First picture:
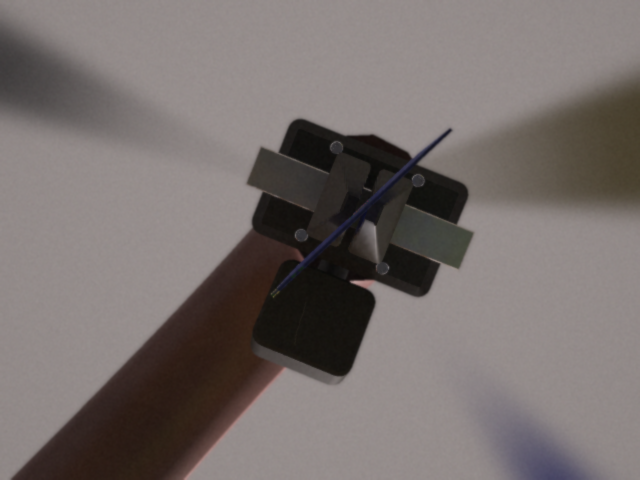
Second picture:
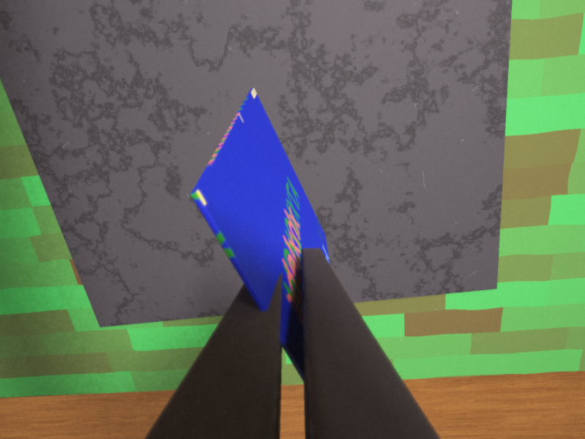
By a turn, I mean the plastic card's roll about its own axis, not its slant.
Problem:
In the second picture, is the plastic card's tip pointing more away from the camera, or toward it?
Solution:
away
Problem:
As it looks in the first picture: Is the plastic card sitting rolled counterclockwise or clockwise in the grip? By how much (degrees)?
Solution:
clockwise, 25 degrees
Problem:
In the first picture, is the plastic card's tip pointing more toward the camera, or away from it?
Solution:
toward
